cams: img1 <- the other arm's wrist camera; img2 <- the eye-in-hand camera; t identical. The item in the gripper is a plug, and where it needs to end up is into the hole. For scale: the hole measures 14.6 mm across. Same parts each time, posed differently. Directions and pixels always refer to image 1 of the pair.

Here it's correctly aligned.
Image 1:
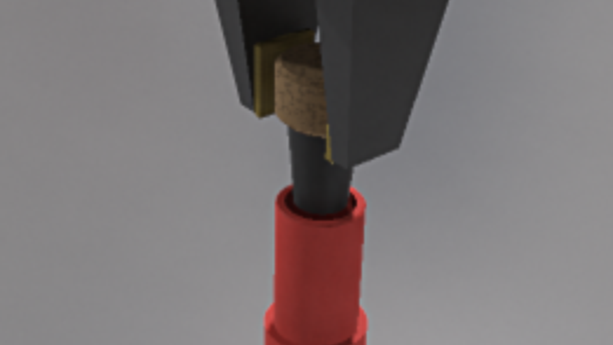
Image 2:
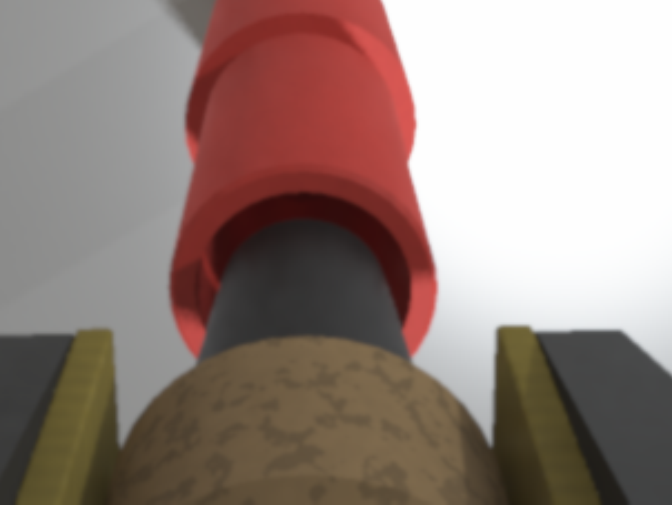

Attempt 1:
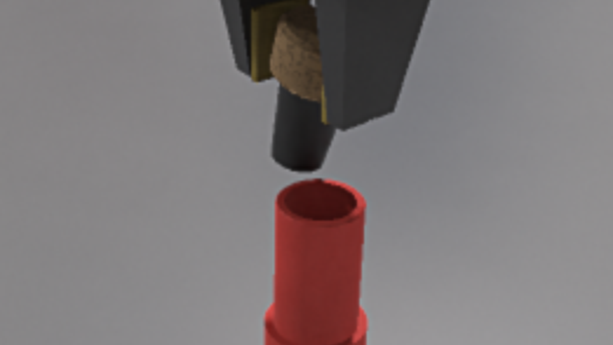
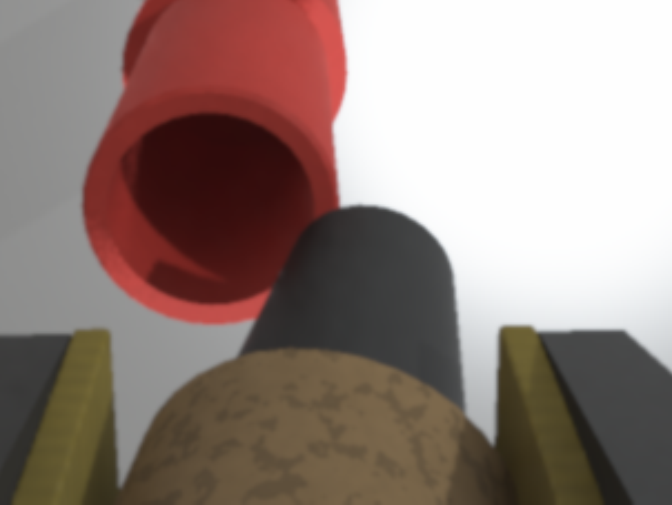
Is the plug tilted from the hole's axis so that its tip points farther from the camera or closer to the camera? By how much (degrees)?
Farther, 5°
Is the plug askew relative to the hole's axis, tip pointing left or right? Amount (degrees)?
Left, 10°

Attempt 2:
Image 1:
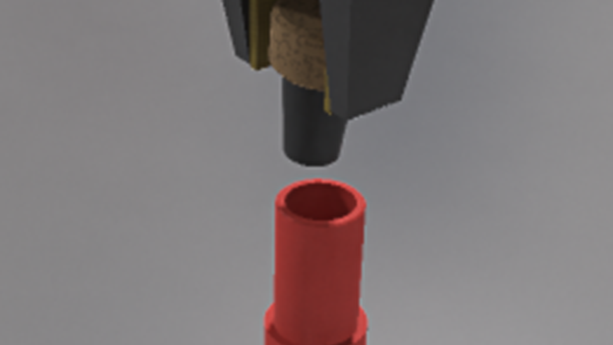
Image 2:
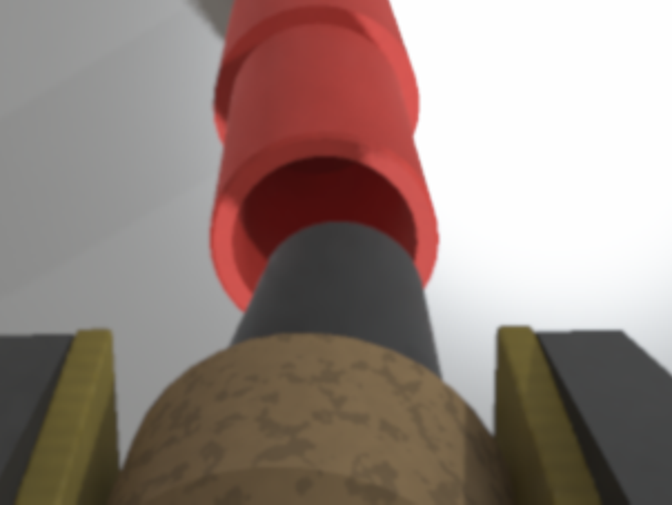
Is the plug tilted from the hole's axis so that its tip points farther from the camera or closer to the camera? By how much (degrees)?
Farther, 5°
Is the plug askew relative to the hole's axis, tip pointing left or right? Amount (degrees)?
Left, 3°

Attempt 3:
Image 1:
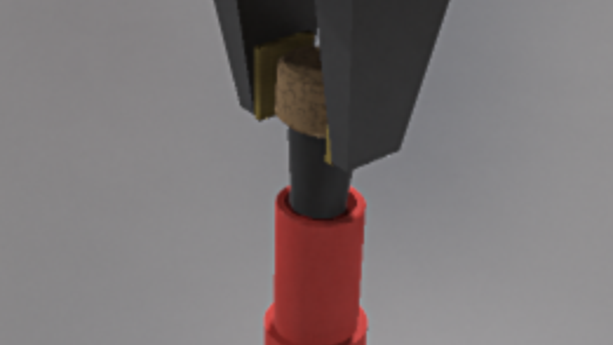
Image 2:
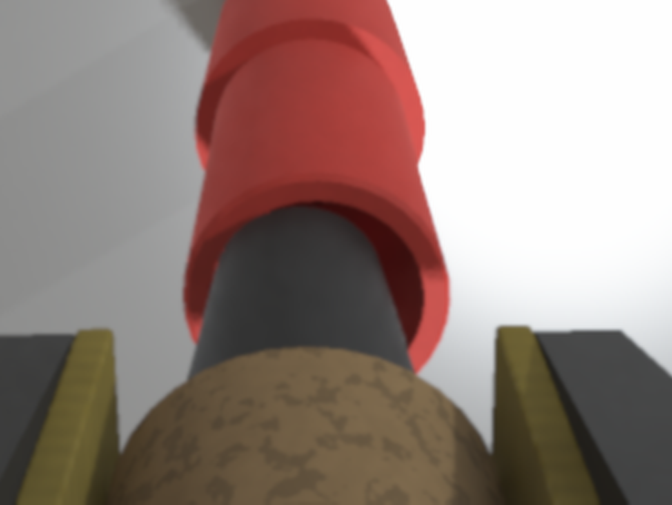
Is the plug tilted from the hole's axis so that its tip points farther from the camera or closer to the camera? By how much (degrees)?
Closer, 3°
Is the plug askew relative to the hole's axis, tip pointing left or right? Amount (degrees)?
Left, 2°
